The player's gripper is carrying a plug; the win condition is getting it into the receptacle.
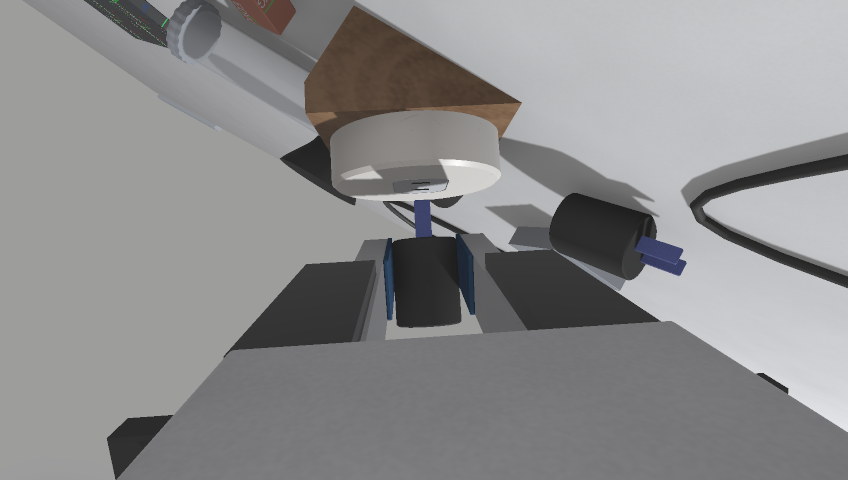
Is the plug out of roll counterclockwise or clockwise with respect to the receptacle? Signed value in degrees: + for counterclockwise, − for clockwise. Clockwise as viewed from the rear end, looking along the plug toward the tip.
0.0
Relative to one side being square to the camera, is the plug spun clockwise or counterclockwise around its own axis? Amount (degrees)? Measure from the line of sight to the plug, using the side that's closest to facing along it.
1.6° clockwise
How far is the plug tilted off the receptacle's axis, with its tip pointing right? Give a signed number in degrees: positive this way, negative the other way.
-0.1
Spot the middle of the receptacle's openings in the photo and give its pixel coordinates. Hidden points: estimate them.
[420, 186]
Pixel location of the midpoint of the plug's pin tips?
[421, 202]
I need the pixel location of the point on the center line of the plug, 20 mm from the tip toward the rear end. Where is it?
[424, 251]
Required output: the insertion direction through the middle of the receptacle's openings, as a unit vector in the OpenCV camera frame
[-0.06, -0.99, 0.09]
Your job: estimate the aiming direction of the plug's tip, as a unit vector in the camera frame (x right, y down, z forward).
[-0.06, -0.99, 0.09]
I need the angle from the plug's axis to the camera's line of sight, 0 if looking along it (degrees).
80.0
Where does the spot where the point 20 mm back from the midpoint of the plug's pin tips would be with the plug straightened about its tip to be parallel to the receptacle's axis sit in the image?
[424, 251]
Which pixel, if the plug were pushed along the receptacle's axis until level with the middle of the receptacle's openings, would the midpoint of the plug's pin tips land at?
[420, 186]
